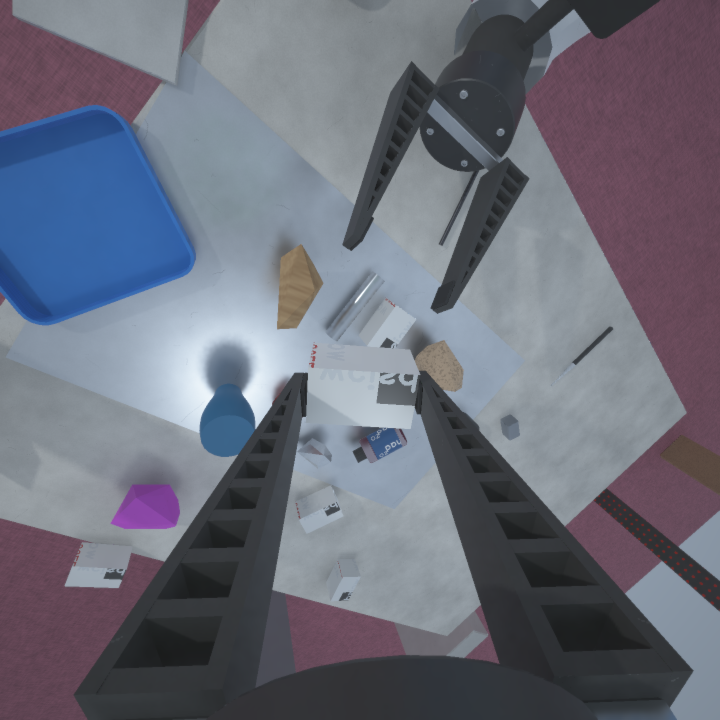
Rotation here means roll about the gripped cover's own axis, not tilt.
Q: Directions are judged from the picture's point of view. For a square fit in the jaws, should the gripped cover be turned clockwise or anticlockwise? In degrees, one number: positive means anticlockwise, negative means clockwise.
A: 5
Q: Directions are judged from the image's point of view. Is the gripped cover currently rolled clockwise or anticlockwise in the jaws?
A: clockwise
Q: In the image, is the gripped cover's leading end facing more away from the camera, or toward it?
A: away
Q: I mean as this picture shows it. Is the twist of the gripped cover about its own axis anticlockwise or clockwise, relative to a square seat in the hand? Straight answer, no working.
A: clockwise
